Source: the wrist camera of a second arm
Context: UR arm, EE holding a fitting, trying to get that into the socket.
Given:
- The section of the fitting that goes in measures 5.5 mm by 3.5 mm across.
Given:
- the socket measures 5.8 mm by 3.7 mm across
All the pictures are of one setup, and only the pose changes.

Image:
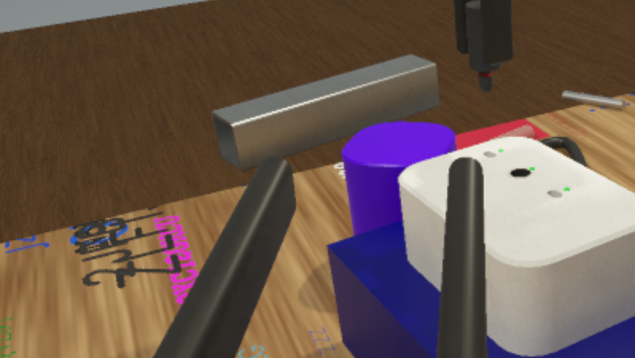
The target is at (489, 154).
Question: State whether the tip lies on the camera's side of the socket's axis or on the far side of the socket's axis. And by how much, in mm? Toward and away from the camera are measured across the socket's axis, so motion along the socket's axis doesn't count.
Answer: 0.0 mm
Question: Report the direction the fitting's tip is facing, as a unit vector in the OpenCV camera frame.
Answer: [0.06, 0.88, 0.47]

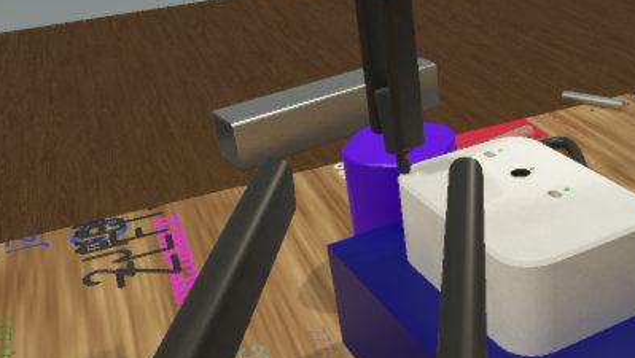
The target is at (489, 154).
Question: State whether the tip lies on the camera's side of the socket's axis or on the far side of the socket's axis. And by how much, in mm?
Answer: 10.6 mm to the camera's side
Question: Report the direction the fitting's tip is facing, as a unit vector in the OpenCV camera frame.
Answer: [0.14, 0.93, 0.34]
